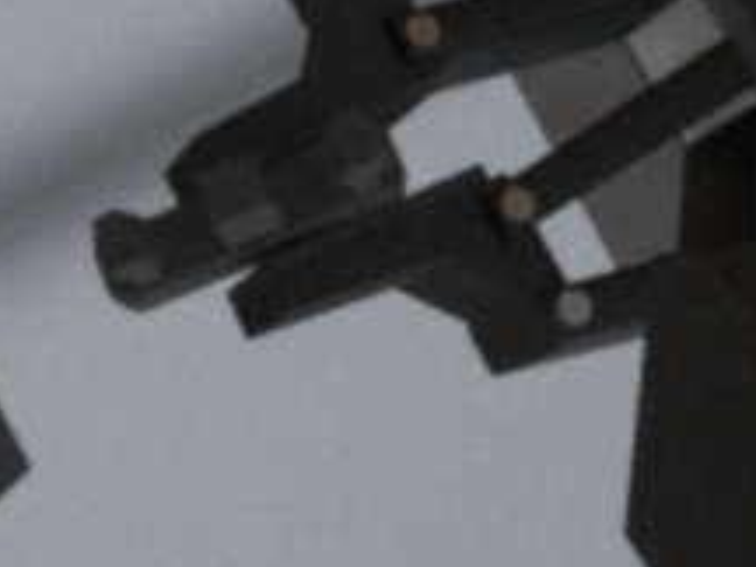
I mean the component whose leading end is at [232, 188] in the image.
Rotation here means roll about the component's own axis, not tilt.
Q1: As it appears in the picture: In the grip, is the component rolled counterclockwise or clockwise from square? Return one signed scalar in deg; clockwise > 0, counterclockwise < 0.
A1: +4
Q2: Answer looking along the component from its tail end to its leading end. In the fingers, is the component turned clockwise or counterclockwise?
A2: counterclockwise
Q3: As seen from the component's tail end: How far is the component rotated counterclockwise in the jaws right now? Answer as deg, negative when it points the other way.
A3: +4
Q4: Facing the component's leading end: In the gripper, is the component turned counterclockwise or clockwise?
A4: clockwise
